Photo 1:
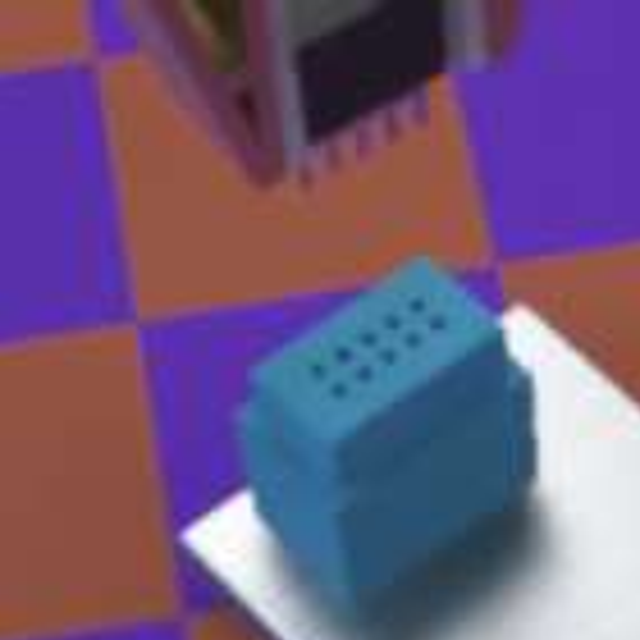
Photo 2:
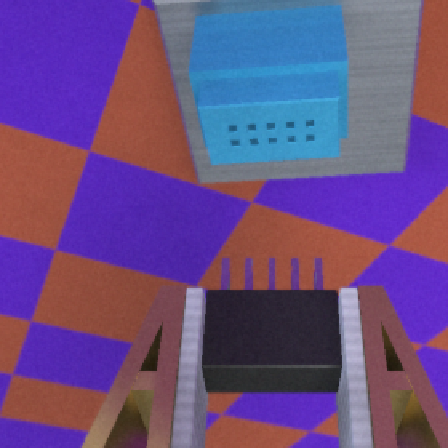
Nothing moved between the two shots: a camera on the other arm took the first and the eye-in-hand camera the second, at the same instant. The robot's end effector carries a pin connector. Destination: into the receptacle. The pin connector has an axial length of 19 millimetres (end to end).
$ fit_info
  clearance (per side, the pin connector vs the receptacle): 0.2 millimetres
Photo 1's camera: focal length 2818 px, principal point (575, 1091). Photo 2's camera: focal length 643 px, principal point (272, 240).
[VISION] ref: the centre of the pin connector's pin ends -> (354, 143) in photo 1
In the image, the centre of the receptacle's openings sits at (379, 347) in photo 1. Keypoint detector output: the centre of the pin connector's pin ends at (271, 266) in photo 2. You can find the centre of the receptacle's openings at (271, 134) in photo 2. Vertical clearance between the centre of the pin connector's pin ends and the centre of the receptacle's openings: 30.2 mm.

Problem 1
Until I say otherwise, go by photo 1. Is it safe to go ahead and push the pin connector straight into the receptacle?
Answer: Not yet. Turn the pin connector 4.9° counterclockwise, as seen from its back end. Then guide it straight in.
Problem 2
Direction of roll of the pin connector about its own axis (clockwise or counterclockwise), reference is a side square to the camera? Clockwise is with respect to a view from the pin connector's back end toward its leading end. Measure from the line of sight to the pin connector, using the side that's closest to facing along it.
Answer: counterclockwise
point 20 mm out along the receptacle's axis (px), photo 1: (363, 216)
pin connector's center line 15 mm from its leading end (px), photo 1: (340, 26)
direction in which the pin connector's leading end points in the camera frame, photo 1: [0.02, 0.44, 0.90]
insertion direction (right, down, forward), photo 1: [0.02, 0.44, 0.90]
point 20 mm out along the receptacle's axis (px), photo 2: (271, 216)
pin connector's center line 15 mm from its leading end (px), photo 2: (271, 353)
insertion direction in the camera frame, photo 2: [0.00, -0.78, 0.63]
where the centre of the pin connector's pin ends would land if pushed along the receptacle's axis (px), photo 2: (271, 134)
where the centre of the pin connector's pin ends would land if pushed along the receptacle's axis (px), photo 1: (379, 347)
